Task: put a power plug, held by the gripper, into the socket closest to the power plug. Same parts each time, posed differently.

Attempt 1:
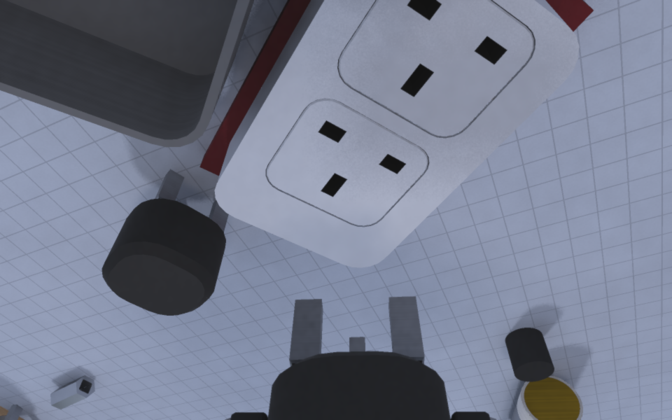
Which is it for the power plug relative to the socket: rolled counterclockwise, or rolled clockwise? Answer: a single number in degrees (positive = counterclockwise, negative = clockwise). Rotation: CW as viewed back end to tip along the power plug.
35.1

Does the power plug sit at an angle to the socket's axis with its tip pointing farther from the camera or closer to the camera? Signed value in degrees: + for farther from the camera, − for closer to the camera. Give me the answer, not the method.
2.5

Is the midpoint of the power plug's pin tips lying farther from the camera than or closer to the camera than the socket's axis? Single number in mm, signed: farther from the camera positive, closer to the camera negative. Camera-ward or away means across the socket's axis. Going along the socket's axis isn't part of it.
10
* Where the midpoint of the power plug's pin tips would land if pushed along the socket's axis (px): [354, 194]
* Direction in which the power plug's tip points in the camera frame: [0.01, -0.63, 0.78]
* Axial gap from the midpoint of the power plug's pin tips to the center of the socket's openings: 52 mm

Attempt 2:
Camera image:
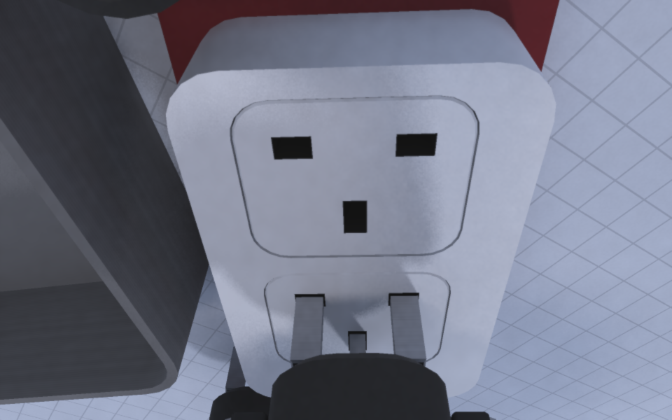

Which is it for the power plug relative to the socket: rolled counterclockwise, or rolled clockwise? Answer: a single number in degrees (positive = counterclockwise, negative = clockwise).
0.0

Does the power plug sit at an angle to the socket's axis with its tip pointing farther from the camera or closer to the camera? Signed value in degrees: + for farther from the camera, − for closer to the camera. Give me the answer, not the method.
0.0

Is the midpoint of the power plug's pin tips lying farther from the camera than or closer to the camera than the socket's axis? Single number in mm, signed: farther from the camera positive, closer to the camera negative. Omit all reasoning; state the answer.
0
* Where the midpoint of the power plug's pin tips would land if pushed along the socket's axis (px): [357, 323]
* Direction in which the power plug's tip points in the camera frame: [0.02, -0.66, 0.75]
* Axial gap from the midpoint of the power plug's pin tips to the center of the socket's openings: 0 mm
